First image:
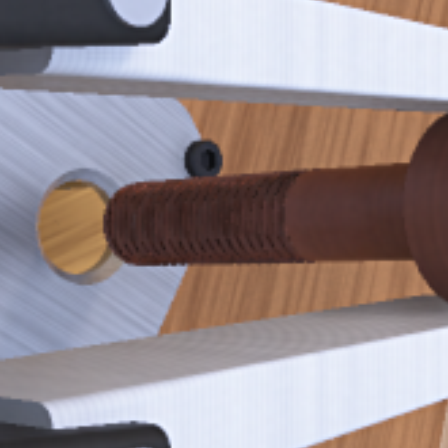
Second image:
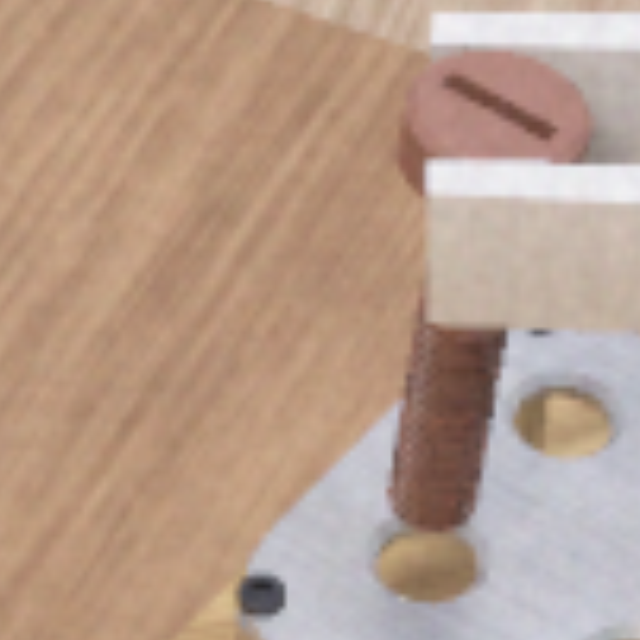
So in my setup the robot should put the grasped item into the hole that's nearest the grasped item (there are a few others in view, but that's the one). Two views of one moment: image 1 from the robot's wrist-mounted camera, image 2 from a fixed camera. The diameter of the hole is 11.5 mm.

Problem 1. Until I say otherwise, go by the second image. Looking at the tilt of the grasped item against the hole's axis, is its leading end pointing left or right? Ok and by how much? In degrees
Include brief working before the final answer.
Leading end at (431, 502)
50 mm back along its center line: (489, 170)
If it were straight, that would be at (464, 169)
The difference has a component of 24.5 px right
At about 9.85 px/mm, that's 24.5 / 9.85 = 2.5 mm
Its tail end leans asin(2.5 / 50) = 3° that way, so its leading end points left
Final answer: left, 3 degrees

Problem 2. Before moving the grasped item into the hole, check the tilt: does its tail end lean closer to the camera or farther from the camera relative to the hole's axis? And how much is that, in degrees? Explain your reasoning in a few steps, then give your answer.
Leading end at (431, 502)
50 mm back along its center line: (489, 170)
If it were straight, that would be at (464, 169)
The difference has a component of 2.0 px farther from the camera
At about 6.71 px/mm, that's 2.0 / 6.71 = 0.3 mm
Its tail end leans asin(0.3 / 50) = 0° that way
Final answer: 0 degrees
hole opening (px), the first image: (86, 226)
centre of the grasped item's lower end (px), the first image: (136, 224)
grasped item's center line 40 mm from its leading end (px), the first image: (385, 212)
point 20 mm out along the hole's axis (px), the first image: (201, 220)
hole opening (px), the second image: (428, 555)
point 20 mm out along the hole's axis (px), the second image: (440, 431)
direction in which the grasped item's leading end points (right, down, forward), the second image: [-0.15, 0.68, 0.72]
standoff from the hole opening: 8.7 mm
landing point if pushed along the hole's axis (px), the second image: (425, 555)
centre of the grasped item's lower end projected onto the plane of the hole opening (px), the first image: (88, 226)
